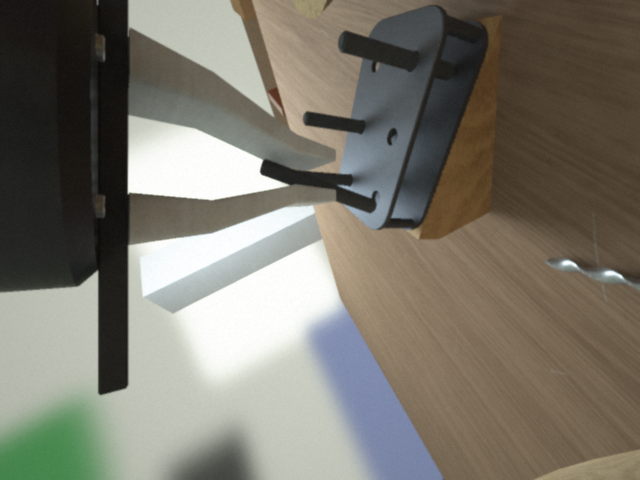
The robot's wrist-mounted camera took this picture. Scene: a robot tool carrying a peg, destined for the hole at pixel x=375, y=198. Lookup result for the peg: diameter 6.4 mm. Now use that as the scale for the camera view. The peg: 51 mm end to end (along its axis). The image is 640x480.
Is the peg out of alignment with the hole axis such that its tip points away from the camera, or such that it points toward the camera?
toward
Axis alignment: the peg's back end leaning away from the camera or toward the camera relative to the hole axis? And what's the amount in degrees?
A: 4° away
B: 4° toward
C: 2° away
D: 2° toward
A
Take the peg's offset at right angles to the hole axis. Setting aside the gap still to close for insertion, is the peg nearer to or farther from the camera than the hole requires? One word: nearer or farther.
nearer
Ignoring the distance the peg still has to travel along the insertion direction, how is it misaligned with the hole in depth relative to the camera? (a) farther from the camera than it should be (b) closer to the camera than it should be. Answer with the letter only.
b
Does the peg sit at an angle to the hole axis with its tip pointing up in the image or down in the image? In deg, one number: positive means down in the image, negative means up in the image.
16
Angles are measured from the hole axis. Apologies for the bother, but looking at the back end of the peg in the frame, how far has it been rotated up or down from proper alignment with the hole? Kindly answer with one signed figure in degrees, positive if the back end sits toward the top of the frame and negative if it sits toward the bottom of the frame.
+16°
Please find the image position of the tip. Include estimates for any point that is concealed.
[373, 207]
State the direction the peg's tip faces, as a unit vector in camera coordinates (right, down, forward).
[0.90, 0.26, 0.34]
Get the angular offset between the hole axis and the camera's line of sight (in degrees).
56°
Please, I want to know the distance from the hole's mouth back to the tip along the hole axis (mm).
6.5 mm
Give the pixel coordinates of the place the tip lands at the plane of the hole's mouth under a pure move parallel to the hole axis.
[386, 207]
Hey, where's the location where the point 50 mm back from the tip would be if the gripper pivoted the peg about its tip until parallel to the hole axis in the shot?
[258, 203]
